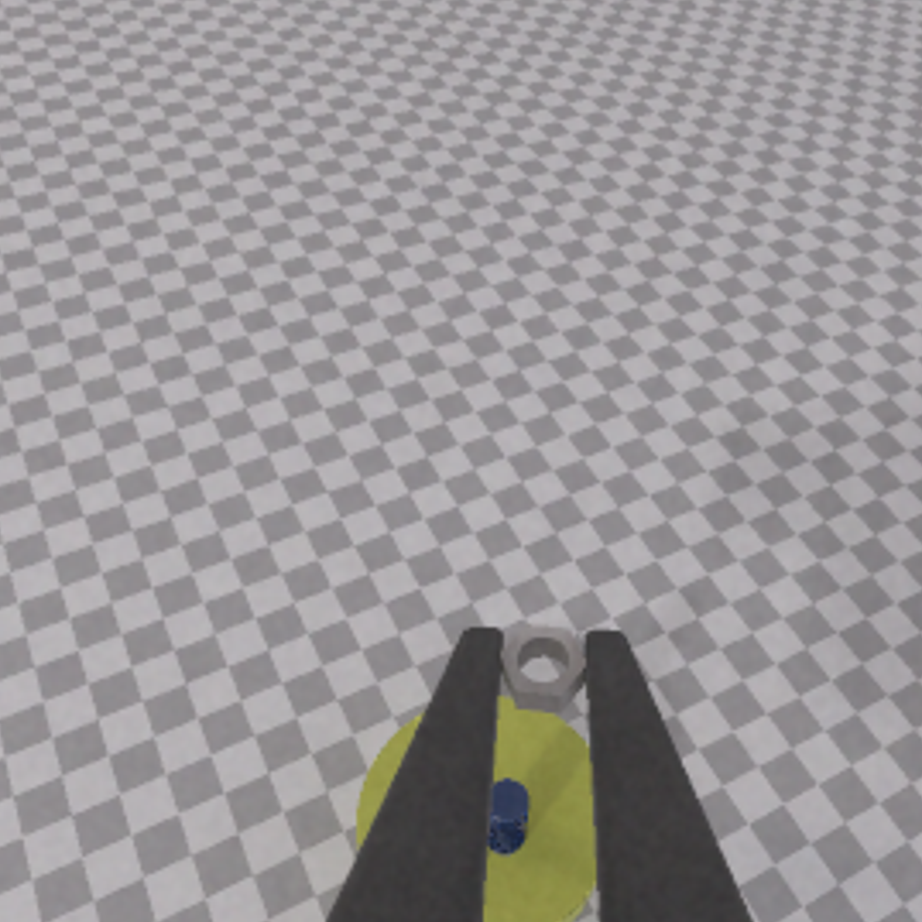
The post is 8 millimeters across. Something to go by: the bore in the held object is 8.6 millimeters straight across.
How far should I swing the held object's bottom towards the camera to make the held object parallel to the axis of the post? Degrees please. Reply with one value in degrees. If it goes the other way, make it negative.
-2

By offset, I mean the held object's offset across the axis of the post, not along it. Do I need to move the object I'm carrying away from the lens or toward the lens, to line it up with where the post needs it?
I need to move it toward the lens.
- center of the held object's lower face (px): [543, 678]
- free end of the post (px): [507, 799]
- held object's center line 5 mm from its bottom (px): [543, 664]
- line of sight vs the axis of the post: 19°
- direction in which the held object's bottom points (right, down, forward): [0.00, 0.57, 0.82]
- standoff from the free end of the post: 12.1 mm
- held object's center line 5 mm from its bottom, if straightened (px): [545, 665]
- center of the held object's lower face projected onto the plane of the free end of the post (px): [540, 708]
